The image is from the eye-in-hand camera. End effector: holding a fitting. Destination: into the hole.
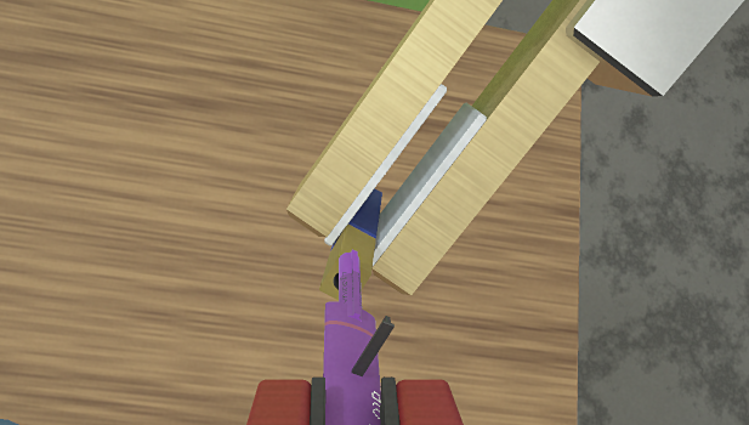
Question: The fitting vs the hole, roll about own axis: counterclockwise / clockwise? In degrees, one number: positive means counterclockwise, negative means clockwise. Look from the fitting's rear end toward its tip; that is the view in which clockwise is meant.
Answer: +3
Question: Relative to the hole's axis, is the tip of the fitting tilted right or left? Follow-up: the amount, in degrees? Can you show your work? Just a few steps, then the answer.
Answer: Tip at (349, 260)
30 mm back along its center line: (352, 387)
If it were straight, that would be at (327, 357)
The difference has a component of 31.1 px right
At about 7.56 px/mm, that's 31.1 / 7.56 = 4.1 mm
Its rear end leans asin(4.1 / 30) = 8° that way, so its tip points left
Answer: 8° left
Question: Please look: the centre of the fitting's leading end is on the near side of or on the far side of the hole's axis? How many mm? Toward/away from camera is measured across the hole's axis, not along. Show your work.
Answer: Tip at (349, 260), hole at (345, 281)
Gap along the axis ≈ 0.5 mm
Pushed straight in, it lands at (349, 259)
Its miss has a component of 22.7 px to the near side
Scale that way ≈ 5.08 px/mm
Offset = 22.7 / 5.08 = 4.5 mm
Answer: 4.5 mm to the near side
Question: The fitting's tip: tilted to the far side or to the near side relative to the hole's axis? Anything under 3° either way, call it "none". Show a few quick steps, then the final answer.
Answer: Tip at (349, 260)
30 mm back along its center line: (352, 387)
If it were straight, that would be at (327, 357)
The difference has a component of 26.3 px to the far side
At about 6.35 px/mm, that's 26.3 / 6.35 = 4.1 mm
Its rear end leans asin(4.1 / 30) = 8° that way, so its tip points to the near side
Answer: Near side
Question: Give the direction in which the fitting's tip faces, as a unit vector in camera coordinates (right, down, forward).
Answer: [0.00, -0.50, 0.87]
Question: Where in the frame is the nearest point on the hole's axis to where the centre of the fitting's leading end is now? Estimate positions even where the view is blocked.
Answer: (344, 282)
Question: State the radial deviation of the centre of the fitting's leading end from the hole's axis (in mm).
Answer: 4.5
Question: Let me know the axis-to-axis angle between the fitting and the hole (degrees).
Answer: 11
